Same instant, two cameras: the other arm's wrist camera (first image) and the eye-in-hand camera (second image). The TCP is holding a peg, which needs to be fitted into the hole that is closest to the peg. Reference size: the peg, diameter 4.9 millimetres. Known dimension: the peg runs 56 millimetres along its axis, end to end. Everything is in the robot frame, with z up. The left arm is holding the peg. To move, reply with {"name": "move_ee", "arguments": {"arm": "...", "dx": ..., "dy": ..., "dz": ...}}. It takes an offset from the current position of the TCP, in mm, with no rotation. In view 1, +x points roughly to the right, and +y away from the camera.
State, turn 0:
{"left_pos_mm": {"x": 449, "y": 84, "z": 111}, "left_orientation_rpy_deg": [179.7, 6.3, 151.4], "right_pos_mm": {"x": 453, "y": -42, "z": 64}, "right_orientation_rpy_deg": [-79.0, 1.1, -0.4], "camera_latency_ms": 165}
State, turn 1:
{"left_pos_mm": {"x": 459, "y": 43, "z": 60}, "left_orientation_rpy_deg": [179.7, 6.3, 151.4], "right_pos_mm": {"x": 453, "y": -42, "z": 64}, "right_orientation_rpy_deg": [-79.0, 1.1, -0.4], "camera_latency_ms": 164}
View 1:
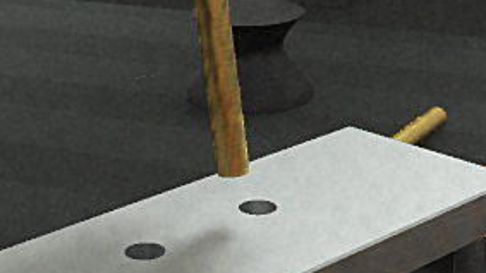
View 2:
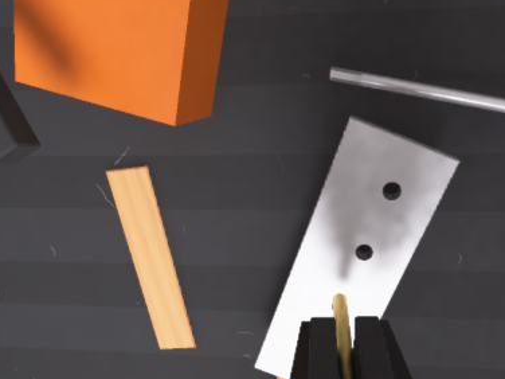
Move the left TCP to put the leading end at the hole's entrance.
{"name": "move_ee", "arguments": {"arm": "left", "dx": 4, "dy": 6, "dz": -8}}
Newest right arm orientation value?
[-79.0, 1.1, -0.4]
